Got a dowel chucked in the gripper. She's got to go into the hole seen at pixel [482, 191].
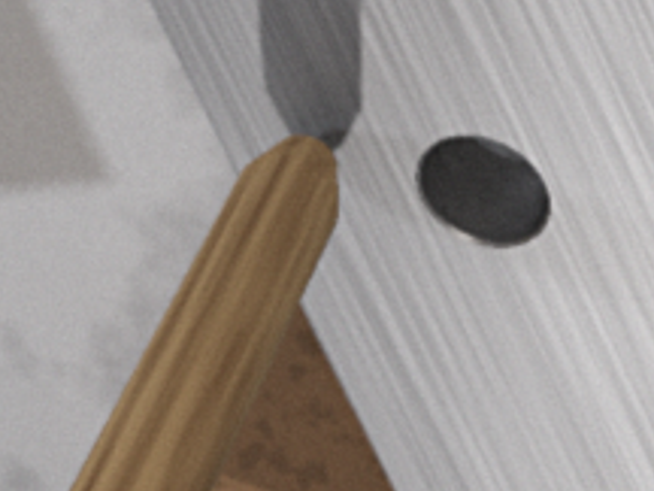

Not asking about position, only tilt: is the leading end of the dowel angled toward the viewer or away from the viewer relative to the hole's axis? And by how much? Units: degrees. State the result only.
1 degree toward
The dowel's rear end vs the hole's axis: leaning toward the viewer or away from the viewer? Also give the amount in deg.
1 degree away
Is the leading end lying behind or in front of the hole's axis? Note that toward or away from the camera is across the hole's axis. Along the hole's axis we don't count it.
behind
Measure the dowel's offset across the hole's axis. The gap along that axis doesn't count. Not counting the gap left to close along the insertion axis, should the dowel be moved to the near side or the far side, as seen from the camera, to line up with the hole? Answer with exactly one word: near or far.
near
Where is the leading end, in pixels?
(307, 160)
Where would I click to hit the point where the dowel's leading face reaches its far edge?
(297, 182)
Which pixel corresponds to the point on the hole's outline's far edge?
(460, 234)
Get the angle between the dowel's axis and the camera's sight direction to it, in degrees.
42
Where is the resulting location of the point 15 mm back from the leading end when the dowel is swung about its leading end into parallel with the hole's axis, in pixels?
(212, 339)
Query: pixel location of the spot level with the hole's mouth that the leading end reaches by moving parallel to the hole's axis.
(315, 144)
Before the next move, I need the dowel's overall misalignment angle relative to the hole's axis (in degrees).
1
